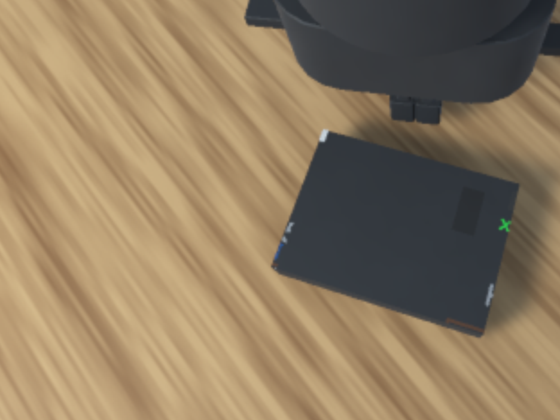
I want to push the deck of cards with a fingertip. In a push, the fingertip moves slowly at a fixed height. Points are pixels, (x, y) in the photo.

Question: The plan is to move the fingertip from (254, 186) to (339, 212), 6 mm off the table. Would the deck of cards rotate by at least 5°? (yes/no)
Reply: no
